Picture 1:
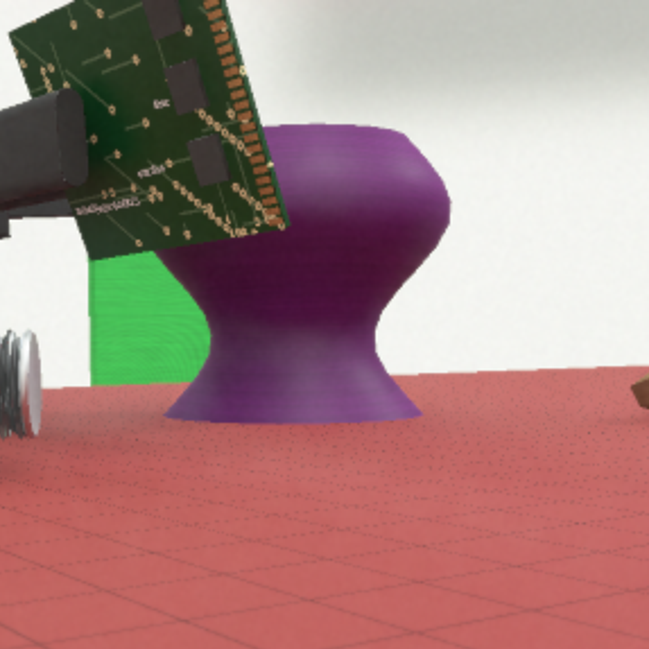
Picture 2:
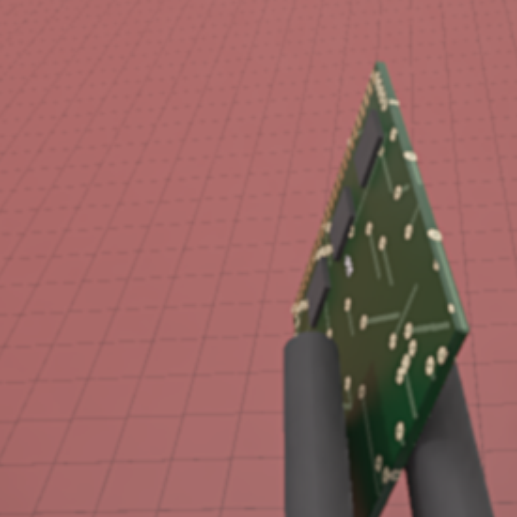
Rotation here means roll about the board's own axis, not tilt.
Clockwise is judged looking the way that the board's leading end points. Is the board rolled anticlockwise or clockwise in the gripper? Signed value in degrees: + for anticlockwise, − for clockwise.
-18

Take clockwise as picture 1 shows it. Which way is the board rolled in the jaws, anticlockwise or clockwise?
anticlockwise
